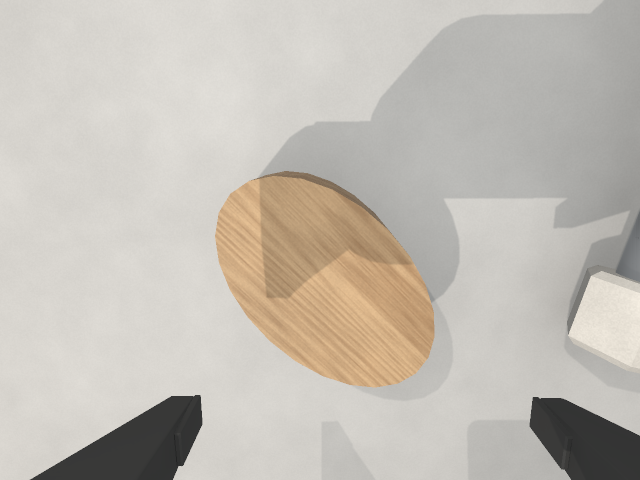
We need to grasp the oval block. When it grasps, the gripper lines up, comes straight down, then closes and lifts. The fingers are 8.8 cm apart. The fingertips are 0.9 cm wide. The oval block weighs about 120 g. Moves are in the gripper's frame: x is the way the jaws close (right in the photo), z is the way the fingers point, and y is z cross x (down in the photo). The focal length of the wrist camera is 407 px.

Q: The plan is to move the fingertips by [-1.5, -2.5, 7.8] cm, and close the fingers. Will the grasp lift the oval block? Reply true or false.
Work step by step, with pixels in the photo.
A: Open fingertips: [218, 251] and [416, 251]
Their height above the table: 0.9 cm
Way in: clear.
The fingers overlap it by 3.3 cm from their tips.
Width at the pads: 7.4 cm
Once gripped, the pads press on it about 10° from head-on.
Weight: about 120 g
Center of mass: [327, 271], 0.6 cm horizontally from the middle of where it's gripped
The pads can hold that.
Answer: true

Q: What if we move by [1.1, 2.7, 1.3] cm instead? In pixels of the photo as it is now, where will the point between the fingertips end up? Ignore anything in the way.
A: [395, 461]

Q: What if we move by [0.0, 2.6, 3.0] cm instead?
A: [356, 424]

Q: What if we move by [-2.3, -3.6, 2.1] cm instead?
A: [283, 261]

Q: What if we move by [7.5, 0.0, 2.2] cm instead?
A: [594, 369]
